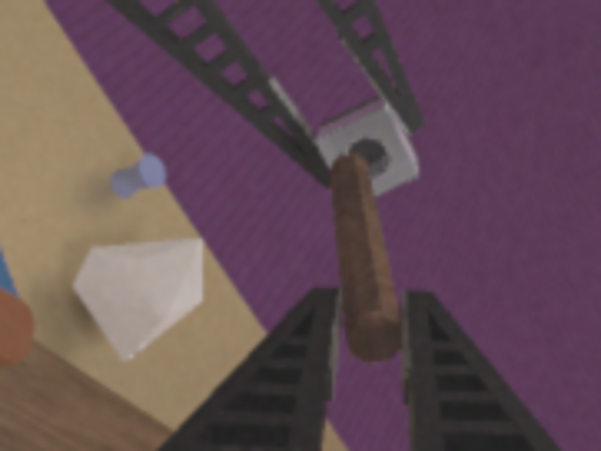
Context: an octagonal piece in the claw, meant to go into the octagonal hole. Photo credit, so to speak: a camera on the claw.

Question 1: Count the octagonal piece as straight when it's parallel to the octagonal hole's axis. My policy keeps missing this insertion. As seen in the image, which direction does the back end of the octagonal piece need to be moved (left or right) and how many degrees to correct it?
Left, 5 degrees

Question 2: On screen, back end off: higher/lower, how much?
Lower, 6°

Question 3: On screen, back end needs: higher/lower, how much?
Higher, 6°

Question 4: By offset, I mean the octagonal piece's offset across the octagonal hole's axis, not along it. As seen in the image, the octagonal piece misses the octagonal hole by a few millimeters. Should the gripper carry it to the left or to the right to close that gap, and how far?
To the right, 4.0 mm

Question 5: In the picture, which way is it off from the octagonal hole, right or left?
left
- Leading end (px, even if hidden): (349, 171)
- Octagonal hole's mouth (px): (367, 158)
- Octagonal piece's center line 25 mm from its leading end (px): (354, 206)
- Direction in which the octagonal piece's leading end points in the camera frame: [-0.05, -0.41, 0.91]

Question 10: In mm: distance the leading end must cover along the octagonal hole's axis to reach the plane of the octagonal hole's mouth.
Can't tell exactly from nearly end-on: probably 1 to 27 mm. A side view would help.
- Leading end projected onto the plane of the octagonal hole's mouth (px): (351, 160)
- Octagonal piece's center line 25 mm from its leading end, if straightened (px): (344, 195)
